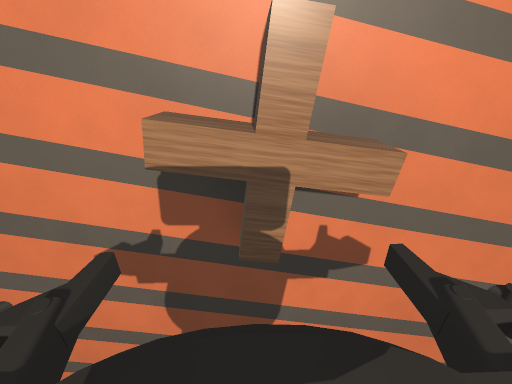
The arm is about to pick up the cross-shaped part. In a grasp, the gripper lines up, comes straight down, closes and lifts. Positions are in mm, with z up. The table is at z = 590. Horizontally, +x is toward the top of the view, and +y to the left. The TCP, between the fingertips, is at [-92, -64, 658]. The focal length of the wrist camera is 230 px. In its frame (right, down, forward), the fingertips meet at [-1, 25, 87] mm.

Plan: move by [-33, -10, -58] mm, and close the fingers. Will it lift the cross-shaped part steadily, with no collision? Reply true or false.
true

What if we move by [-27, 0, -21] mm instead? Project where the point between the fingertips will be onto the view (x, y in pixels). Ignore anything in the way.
[253, 271]

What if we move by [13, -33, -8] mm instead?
[336, 217]

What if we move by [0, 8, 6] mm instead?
[230, 270]

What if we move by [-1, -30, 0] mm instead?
[330, 260]

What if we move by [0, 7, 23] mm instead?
[231, 314]

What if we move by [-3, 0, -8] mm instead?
[253, 251]

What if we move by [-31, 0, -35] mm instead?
[252, 259]
